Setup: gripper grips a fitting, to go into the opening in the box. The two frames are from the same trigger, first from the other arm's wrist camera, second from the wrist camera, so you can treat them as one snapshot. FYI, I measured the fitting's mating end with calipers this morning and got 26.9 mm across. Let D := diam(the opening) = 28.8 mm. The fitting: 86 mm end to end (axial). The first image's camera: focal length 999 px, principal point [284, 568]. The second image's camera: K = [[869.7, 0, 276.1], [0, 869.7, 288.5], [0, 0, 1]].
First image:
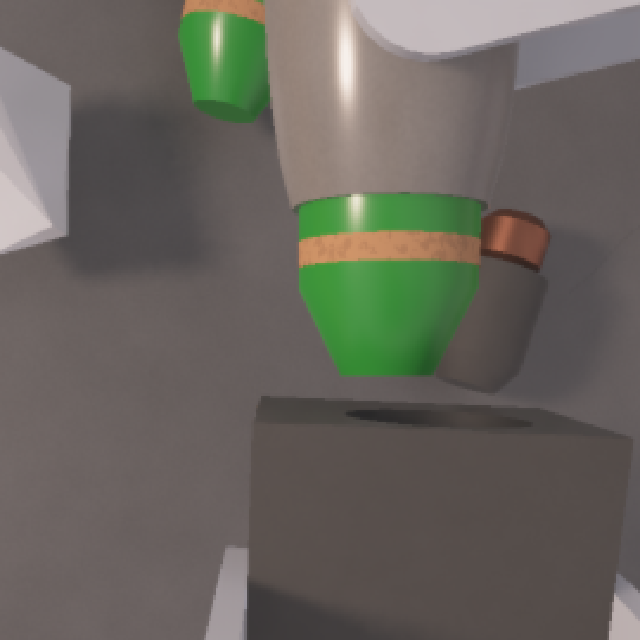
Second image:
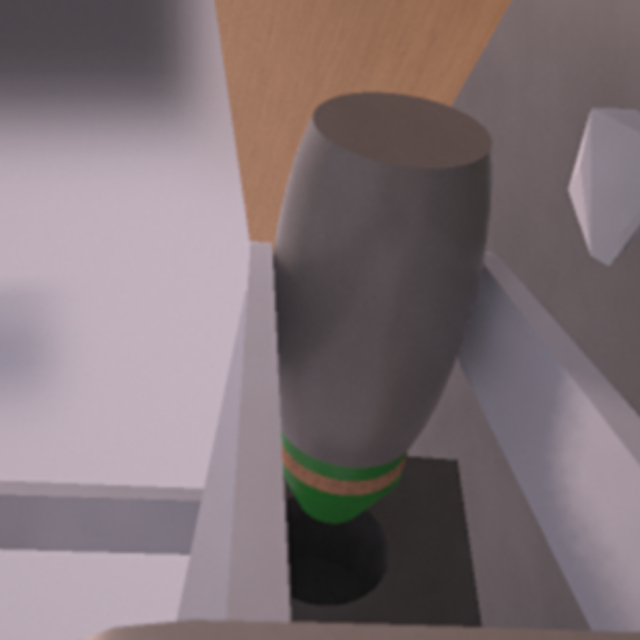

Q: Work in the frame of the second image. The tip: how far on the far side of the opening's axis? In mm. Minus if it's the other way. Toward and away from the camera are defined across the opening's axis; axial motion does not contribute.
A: +8.3
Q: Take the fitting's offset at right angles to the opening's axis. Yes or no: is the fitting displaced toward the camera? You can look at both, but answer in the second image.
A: No
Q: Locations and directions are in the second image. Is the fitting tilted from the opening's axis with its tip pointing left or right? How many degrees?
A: 2 degrees left
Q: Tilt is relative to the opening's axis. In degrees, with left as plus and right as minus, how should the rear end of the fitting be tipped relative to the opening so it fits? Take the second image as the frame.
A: +2°
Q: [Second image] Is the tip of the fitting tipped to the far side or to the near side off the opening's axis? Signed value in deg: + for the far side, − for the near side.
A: -3
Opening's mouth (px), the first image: [437, 418]
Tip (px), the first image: [386, 375]
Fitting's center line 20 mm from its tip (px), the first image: [388, 238]
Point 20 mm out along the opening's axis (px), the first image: [448, 282]
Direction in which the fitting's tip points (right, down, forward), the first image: [0.00, 0.98, 0.20]
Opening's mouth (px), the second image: [322, 545]
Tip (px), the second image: [330, 497]
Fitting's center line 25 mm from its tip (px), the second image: [346, 411]
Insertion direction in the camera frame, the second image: [-0.06, 0.80, 0.60]
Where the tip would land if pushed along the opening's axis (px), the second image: [327, 515]
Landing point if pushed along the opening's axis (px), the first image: [383, 415]
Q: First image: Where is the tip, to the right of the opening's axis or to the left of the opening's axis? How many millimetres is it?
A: 8.3 mm left
